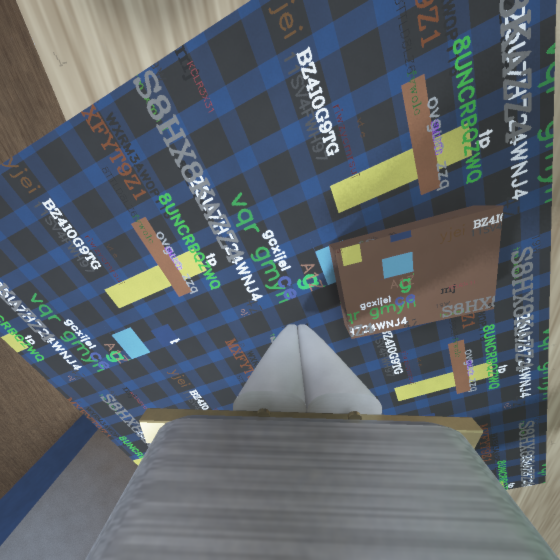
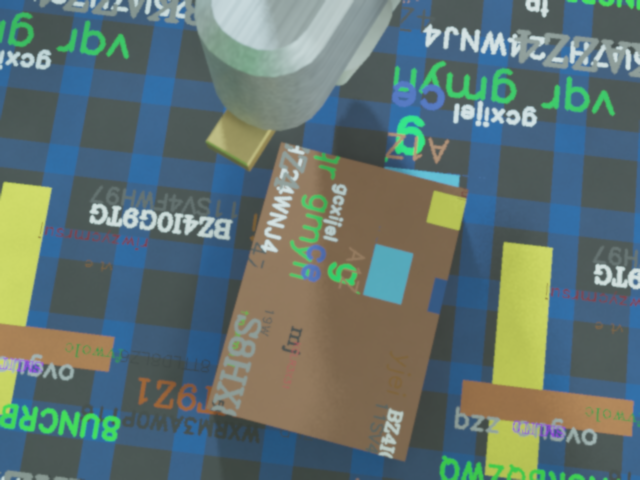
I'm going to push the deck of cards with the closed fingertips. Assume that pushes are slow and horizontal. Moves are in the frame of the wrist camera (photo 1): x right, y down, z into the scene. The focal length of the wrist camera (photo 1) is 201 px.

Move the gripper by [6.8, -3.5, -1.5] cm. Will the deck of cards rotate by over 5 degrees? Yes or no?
No

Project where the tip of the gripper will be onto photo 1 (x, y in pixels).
[401, 281]

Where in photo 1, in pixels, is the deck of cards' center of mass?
[409, 275]

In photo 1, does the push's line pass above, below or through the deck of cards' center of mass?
Through it

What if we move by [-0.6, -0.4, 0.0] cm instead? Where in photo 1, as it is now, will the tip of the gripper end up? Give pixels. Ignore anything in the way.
[288, 323]

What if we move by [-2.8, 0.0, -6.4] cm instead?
[243, 365]

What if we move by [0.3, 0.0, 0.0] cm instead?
[300, 328]

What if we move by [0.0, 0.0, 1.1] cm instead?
[296, 325]
